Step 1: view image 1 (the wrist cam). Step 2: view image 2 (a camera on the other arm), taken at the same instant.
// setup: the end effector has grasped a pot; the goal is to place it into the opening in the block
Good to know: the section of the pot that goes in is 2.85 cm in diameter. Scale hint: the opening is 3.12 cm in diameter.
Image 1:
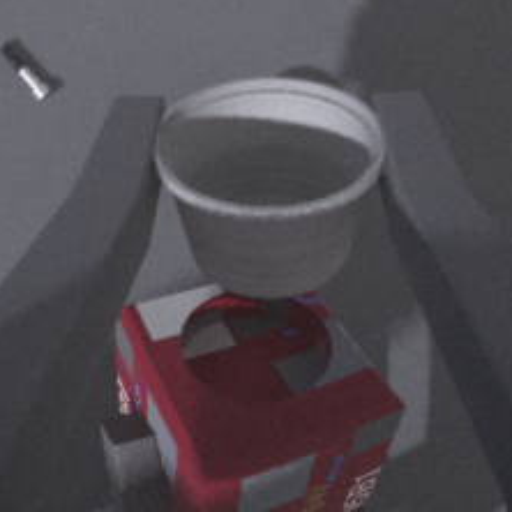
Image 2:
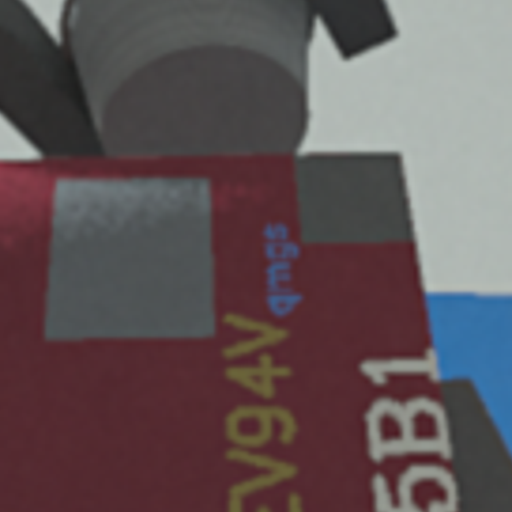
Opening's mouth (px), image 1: (256, 342)
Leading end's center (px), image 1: (270, 242)
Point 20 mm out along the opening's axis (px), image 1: (265, 276)
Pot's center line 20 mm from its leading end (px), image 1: (269, 154)
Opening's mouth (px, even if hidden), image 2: (208, 296)
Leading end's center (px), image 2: (205, 127)
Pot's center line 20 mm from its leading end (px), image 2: (190, 35)
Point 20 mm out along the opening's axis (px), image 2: (204, 171)
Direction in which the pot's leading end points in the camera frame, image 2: [0.08, 0.71, -0.70]
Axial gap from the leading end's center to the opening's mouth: 28.6 mm
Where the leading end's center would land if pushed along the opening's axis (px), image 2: (211, 299)
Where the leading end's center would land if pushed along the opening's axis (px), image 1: (256, 340)
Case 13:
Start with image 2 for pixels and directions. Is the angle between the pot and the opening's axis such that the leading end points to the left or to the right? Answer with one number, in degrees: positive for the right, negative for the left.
5.2
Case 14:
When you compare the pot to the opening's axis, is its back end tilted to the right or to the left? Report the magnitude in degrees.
Left, 5.2°
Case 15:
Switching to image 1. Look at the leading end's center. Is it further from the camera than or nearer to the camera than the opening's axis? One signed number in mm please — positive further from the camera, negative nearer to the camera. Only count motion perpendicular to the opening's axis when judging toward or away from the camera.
0.6
